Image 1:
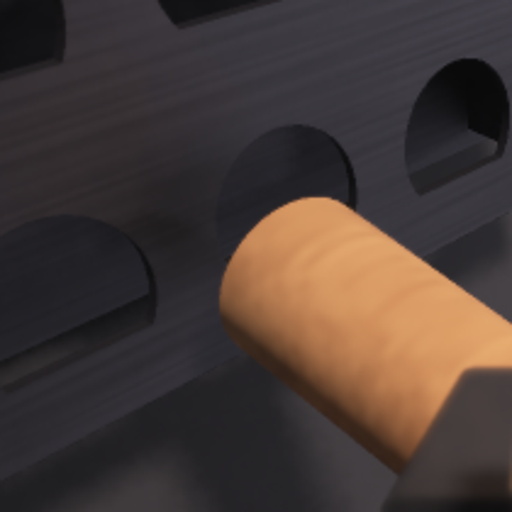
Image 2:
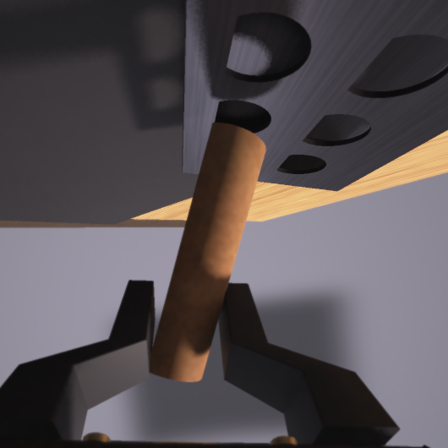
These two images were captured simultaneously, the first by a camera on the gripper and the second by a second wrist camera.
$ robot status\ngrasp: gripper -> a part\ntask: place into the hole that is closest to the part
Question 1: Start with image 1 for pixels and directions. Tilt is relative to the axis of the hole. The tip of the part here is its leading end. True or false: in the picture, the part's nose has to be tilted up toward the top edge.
False

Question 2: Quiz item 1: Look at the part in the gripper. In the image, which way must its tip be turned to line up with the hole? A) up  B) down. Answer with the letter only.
B

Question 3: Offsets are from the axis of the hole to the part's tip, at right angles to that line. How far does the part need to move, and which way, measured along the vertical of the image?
7.4 mm toward the top

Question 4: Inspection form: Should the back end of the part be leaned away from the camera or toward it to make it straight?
The back end should be leaned 6.4° toward the camera.

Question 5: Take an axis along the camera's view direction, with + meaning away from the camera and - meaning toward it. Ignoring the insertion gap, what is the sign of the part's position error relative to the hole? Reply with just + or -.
-

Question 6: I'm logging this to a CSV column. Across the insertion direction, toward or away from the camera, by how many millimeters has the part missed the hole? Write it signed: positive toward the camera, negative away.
4.4
